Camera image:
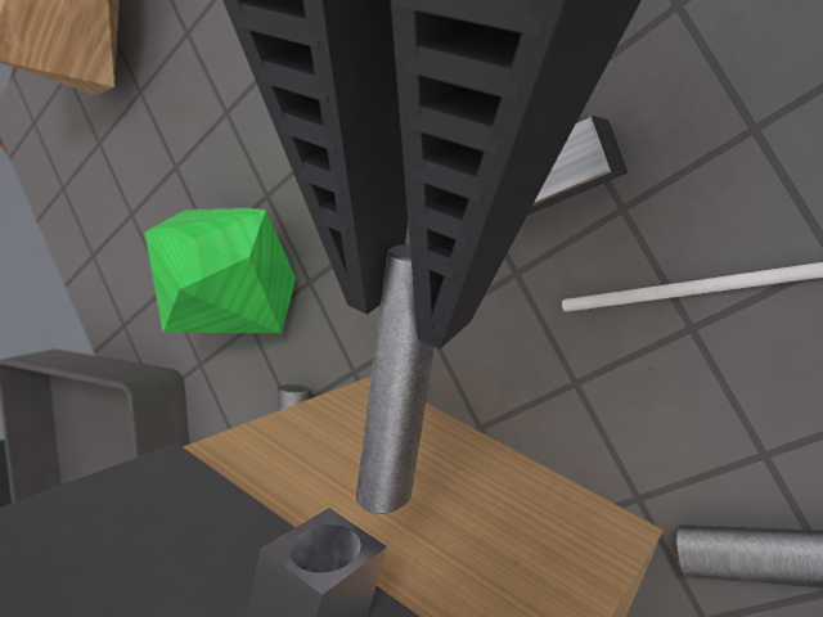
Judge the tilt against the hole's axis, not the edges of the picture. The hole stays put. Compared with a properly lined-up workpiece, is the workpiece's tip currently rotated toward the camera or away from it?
The tip is rotated 2° toward the camera.

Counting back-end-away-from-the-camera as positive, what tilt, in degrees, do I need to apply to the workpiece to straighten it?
-2 degrees

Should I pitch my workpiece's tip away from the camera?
Yes.

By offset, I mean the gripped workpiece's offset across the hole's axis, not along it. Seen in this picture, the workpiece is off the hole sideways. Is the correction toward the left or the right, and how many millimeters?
Toward the left, 7.9 mm

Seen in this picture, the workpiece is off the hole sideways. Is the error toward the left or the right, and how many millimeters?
Toward the right, 7.9 mm

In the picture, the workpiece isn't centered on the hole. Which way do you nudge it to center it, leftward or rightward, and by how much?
Leftward, 7.9 mm

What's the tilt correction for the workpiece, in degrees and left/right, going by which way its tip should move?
6° left

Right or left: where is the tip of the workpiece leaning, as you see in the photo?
right

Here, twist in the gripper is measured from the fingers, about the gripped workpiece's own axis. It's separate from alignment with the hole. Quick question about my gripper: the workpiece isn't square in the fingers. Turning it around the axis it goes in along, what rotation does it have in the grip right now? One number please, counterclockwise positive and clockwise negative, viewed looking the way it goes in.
13°

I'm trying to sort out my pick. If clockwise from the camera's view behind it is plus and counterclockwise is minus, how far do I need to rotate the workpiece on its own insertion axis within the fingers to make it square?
13°

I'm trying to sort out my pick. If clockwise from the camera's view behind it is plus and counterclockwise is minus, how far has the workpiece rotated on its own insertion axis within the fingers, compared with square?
-13°

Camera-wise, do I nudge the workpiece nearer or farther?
nearer

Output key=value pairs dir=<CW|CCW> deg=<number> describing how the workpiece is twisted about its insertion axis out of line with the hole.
dir=CCW deg=13

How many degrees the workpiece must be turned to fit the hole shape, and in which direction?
13° clockwise

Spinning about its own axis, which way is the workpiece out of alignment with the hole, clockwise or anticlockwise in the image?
It's out anticlockwise.
